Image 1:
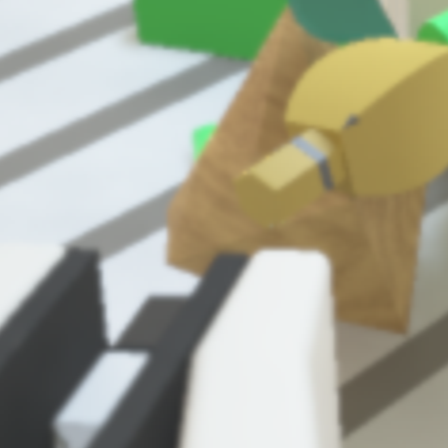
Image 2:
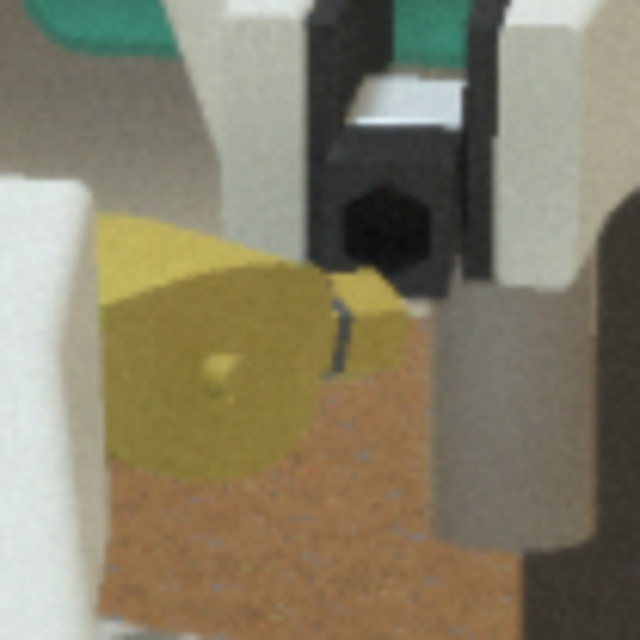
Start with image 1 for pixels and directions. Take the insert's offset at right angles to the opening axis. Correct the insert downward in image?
Yes

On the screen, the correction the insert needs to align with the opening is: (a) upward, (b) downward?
(b) downward

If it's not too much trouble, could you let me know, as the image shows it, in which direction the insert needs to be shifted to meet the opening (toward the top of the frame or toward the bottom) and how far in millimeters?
Toward the bottom of the frame, 2.7 mm

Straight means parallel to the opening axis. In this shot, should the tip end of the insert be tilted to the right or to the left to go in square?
It should be tilted to the right.

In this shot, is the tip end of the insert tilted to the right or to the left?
It's tilted to the left.

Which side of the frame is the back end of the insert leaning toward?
Right

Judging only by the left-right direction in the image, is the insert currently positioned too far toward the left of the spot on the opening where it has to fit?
Yes

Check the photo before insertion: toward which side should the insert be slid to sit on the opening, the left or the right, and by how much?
The right, 1.7 mm

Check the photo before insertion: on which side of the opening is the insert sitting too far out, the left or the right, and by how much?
The left, 1.7 mm

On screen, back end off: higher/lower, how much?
Higher, 11°

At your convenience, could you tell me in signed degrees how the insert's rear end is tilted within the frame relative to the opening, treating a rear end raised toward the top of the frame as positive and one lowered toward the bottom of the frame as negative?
+11°
